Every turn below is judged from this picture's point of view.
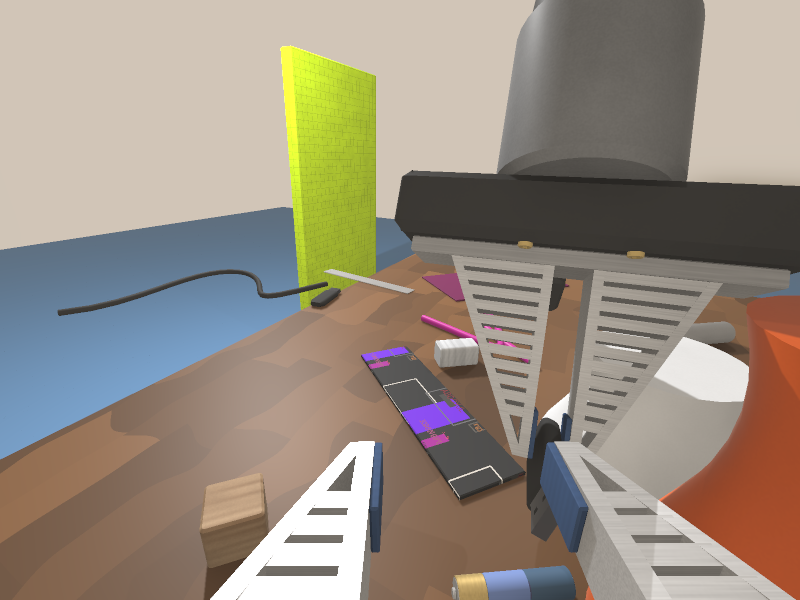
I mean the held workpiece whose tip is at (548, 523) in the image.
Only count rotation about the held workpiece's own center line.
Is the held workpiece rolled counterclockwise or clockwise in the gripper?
Clockwise
